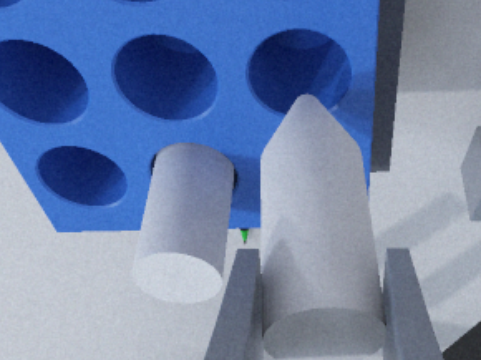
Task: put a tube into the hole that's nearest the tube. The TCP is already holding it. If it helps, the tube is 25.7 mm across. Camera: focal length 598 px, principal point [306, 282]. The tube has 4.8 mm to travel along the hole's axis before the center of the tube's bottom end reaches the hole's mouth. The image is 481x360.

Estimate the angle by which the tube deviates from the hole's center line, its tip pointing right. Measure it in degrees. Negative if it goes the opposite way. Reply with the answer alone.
-4
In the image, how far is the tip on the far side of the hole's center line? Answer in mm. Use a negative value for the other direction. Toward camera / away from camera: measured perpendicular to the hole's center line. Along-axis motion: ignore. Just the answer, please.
5
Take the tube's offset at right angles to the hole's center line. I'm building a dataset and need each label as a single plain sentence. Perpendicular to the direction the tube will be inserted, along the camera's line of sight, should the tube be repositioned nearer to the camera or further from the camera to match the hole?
It should be repositioned nearer to the camera.
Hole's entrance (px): [300, 77]
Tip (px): [306, 103]
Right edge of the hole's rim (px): [351, 79]
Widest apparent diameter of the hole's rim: 103 px
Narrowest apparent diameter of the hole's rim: 87 px
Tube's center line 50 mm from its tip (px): [317, 248]
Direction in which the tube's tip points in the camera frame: [-0.05, -0.83, 0.56]
